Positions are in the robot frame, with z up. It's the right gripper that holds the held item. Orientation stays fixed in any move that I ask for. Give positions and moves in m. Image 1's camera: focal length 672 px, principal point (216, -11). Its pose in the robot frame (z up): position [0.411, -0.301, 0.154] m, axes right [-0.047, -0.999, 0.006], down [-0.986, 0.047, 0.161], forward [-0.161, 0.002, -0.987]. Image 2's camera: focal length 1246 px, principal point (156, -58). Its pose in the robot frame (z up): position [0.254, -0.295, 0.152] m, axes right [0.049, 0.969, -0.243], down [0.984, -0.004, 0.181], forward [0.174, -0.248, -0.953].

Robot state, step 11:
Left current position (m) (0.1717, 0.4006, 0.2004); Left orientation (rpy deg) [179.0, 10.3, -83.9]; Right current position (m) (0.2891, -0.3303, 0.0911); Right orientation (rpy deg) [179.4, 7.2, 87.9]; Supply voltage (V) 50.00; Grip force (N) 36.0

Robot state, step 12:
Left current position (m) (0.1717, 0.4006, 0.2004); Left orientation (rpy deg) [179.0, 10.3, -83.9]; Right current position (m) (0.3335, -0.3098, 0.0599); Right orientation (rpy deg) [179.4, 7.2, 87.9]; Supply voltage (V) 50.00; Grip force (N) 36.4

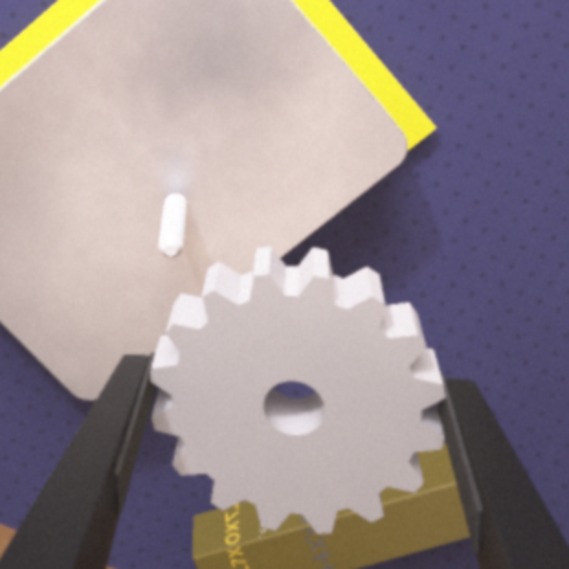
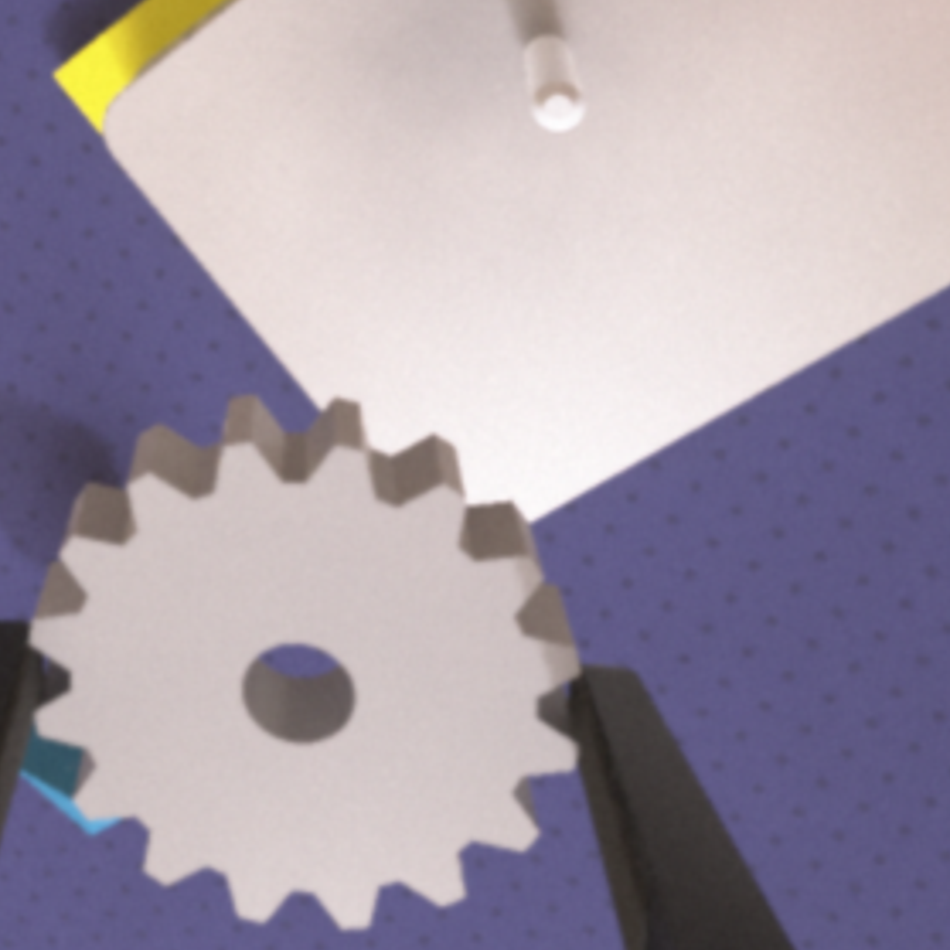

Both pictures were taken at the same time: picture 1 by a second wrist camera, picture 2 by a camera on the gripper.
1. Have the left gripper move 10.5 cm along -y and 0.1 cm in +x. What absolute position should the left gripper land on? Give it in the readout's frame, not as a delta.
(0.1727, 0.2956, 0.2004)
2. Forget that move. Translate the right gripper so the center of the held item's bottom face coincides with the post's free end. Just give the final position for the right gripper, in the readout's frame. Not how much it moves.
(0.3105, -0.2837, -0.0178)
